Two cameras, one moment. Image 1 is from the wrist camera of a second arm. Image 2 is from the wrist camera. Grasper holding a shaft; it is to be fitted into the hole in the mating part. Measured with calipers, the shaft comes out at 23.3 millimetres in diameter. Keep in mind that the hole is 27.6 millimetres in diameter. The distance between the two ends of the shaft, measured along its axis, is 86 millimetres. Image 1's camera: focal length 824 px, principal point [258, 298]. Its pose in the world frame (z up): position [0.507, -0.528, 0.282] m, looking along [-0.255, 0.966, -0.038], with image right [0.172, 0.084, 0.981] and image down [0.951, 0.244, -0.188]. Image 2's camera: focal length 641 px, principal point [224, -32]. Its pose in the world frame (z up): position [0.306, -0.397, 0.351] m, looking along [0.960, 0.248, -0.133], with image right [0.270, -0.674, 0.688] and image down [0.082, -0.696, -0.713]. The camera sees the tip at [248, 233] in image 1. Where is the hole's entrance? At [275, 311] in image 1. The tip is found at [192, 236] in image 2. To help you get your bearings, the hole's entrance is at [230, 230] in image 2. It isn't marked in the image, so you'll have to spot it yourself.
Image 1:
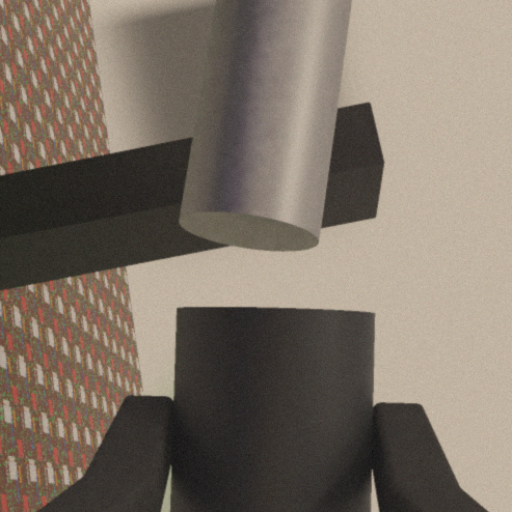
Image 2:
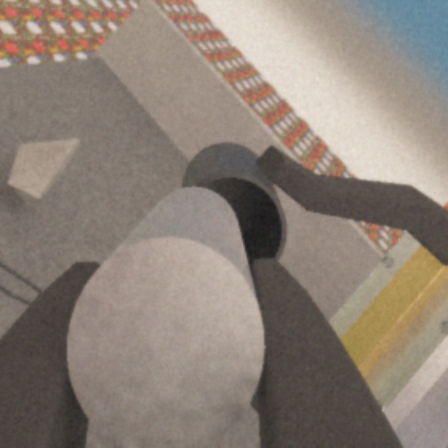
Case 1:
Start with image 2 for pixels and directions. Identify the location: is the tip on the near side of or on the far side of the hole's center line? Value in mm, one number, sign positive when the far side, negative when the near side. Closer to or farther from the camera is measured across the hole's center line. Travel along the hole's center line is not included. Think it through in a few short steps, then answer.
Image 2: tip at [192, 236], hole at [230, 230]
Image 1: tip at [248, 233], hole at [275, 311]
Let g be the gap along the axis, d the offset away from image 2's camera, and s the offset to the right in image 2
s ≈ -9.8 mm
In image 2 it looks 0.4 mm out along the axis: 0.29 g + 0.95 d + 0.09 s = 0.4
In image 1 it looks 12.8 mm out along the axis: 1.0 g + 0.02 d + 0.02 s = 12.8
Solving: g = 13.0 mm, d = -2.6 mm
Final answer: -2.6
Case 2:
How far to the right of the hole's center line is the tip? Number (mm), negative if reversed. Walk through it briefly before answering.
Tip at [192, 236], hole at [230, 230]
Gap along the axis ≈ 13.1 mm
Pushed straight in, it lands at [194, 220]
Its miss has a component of 36.5 px left
Scale that way ≈ 3.73 px/mm
Offset = 36.5 / 3.73 = 9.8 mm
Final answer: -9.8
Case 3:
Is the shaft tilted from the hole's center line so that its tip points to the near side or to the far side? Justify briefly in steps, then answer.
If it were straight, the shaft would be seen about 17° from end-on
It's seen about 8° from end-on
Its back end leans 17 - 8 = 9° to the near side, so its tip points to the far side
Final answer: Far side
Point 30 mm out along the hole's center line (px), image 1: [280, 118]
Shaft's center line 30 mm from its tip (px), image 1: [274, 64]
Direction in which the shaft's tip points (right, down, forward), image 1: [-0.14, 0.98, -0.16]
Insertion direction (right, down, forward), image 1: [-0.03, 1.00, -0.05]
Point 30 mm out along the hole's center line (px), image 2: [234, 272]
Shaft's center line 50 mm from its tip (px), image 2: [182, 278]
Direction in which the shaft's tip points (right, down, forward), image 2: [-0.01, 0.26, 0.97]
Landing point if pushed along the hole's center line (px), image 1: [246, 311]
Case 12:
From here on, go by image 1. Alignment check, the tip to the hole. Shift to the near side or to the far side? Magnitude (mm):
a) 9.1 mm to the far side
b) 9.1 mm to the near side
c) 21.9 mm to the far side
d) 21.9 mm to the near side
b
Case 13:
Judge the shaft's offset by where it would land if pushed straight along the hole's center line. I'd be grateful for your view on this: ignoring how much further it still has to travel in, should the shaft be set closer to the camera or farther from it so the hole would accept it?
closer
